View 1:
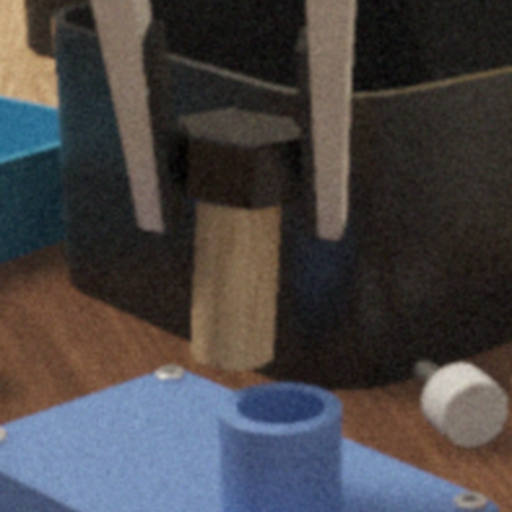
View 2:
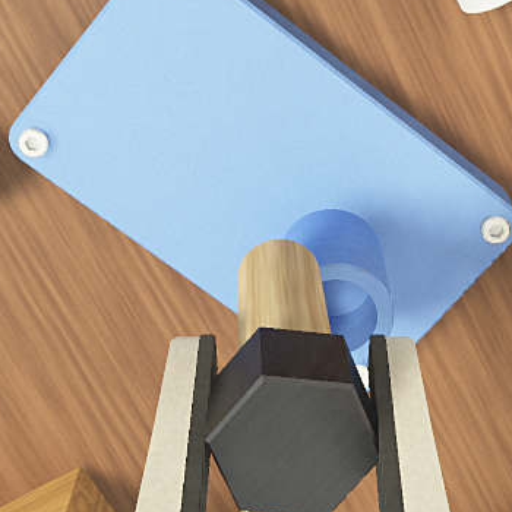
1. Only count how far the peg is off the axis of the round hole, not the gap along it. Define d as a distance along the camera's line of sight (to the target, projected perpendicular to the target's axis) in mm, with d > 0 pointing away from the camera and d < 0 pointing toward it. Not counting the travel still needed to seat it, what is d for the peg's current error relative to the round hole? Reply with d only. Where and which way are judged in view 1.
12.7
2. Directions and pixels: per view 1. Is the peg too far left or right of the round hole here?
left
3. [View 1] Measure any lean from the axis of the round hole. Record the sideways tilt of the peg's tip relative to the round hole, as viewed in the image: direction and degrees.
Left, 3.6°
